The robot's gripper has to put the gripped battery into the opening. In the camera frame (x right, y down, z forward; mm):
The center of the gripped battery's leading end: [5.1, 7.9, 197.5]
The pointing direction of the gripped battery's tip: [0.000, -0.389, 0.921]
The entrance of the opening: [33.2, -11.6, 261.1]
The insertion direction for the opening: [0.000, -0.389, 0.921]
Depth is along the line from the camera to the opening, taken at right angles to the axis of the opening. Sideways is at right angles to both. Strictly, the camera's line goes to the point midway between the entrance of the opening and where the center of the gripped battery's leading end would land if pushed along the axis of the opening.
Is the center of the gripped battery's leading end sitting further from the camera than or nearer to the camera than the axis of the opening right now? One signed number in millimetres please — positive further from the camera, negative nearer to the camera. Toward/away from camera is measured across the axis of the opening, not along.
-13

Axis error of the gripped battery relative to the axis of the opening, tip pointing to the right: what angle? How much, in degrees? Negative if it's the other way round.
0

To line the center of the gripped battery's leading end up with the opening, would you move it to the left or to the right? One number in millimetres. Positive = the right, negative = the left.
26
